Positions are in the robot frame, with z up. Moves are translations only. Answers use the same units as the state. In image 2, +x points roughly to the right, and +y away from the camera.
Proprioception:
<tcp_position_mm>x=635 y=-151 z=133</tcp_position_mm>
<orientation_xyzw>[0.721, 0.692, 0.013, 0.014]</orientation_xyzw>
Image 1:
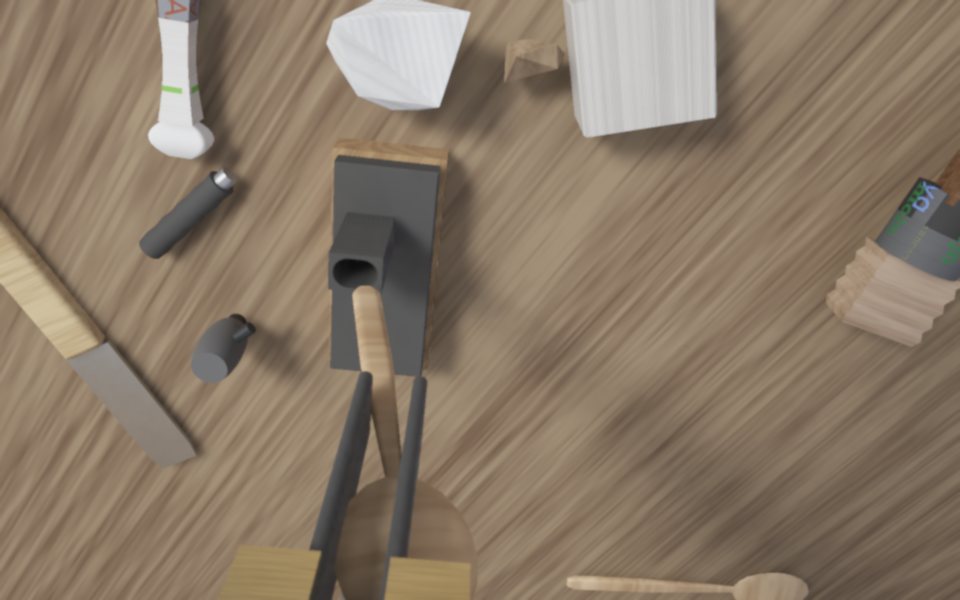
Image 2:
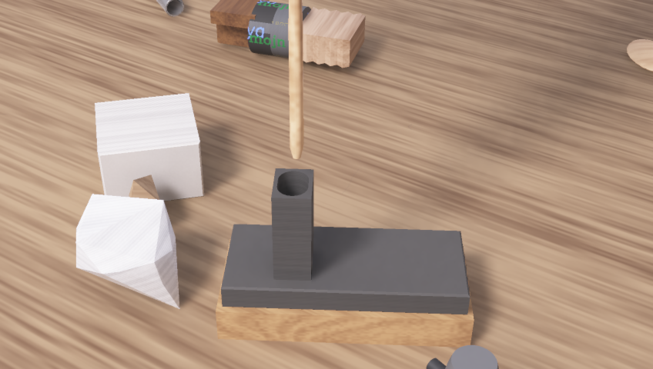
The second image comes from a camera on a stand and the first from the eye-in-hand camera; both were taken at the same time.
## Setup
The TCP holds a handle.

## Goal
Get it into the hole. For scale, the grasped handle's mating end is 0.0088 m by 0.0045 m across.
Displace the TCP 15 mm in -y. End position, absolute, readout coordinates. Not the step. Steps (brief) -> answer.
Now at x=635 y=-151 z=133
Move by x=0 y=-15 z=0
x: 635 + 0 = 635
y: -151 - 15 = -166
z: 133 + 0 = 133
Answer: x=635 y=-166 z=133
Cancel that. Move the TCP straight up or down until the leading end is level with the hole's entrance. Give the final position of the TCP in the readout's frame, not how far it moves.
x=635 y=-151 z=125
